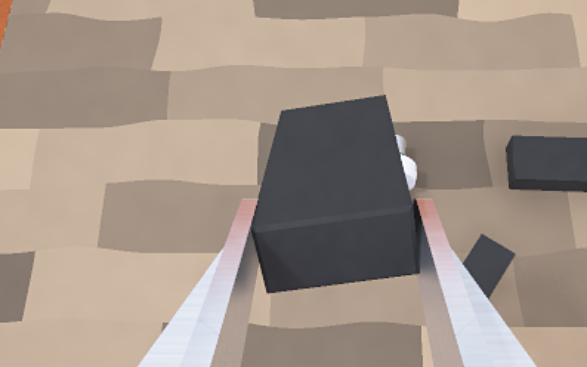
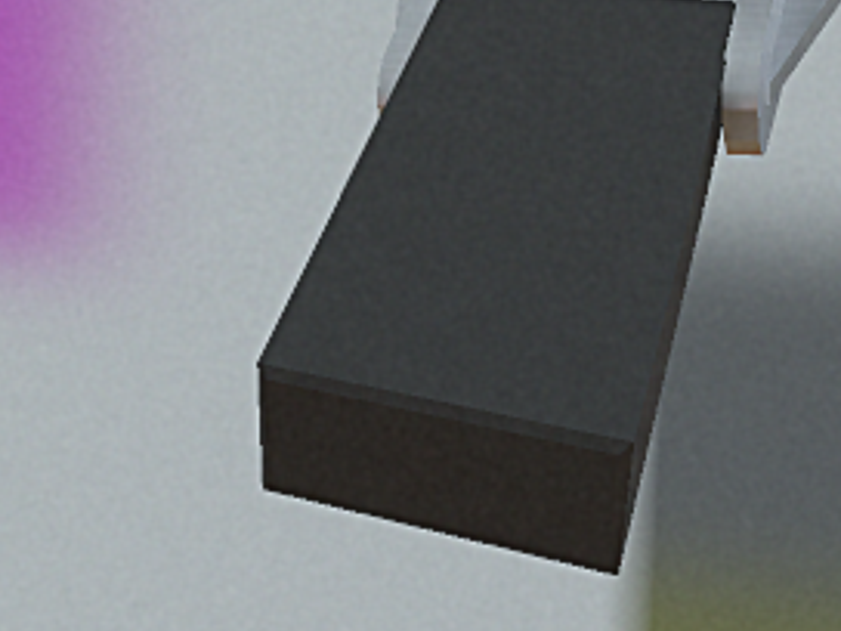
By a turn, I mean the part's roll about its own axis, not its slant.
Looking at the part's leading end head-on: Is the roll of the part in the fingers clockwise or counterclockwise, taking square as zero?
Clockwise
